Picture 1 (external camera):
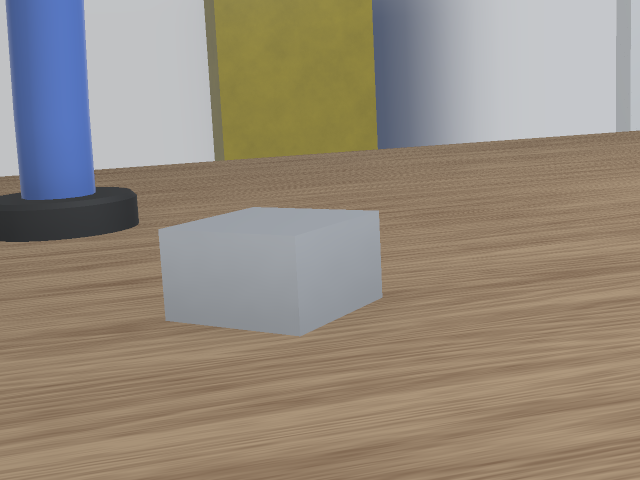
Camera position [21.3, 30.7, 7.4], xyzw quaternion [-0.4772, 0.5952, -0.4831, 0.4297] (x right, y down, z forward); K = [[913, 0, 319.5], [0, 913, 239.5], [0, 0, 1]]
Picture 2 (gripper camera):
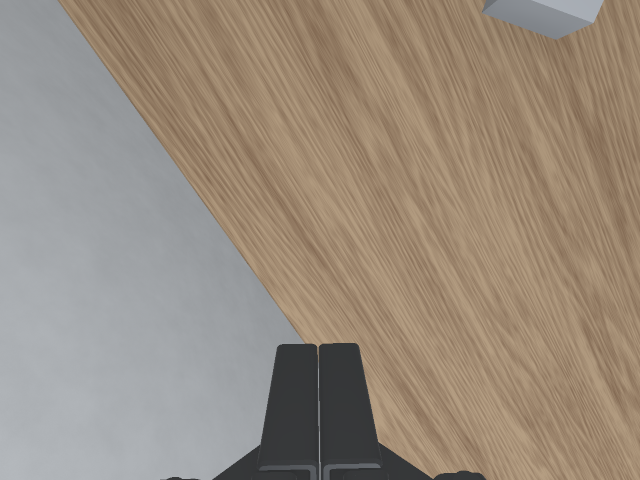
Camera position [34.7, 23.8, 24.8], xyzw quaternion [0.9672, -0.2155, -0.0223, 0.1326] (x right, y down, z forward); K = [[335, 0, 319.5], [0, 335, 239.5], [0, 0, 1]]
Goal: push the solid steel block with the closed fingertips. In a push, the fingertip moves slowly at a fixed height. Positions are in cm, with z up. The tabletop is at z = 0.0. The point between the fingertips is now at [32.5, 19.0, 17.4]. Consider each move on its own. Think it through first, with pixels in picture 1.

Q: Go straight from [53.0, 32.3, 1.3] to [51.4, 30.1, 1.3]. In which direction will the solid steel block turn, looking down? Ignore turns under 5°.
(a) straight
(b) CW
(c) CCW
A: Center of mass: [274, 264]
Path: [121, 278] to [188, 281]
Looking along the push, its line passes 2.1 cm right of the center of mass.
Pushing on the right turns it counterclockwise.
Answer: c

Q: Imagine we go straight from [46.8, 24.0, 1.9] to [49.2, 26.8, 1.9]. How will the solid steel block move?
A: Center of mass: [274, 264]
Path: [400, 274] to [293, 267]
Looking along the push, its line passes 1.8 cm left of the center of mass.
Pushing on the left turns it clockwise.
Answer: It slides, and turns clockwise by about 10° (seen from above).
